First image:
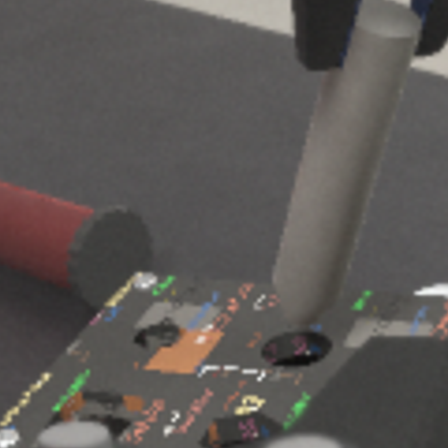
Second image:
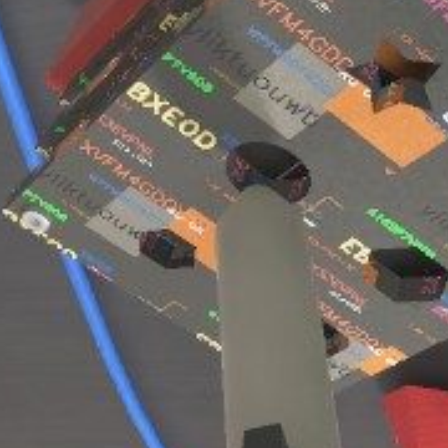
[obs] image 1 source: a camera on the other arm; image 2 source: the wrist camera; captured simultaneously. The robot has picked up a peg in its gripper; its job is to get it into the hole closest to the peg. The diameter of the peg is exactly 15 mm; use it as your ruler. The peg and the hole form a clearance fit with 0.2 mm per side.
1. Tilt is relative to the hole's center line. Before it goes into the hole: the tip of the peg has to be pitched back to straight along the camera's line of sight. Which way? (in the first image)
Toward the lens
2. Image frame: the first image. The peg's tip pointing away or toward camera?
away
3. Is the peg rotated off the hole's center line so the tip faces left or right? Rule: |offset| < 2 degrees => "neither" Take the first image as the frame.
Left
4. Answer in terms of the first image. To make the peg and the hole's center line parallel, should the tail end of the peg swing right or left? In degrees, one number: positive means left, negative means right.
16
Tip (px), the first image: (299, 315)
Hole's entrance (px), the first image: (296, 348)
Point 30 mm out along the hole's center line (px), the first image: (280, 222)
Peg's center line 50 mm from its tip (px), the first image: (352, 121)
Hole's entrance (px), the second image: (267, 174)
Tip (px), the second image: (257, 201)
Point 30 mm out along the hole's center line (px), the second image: (221, 309)
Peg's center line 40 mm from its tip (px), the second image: (275, 367)
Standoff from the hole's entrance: 8 mm
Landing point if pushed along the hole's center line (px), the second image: (269, 168)
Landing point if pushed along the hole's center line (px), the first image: (304, 347)
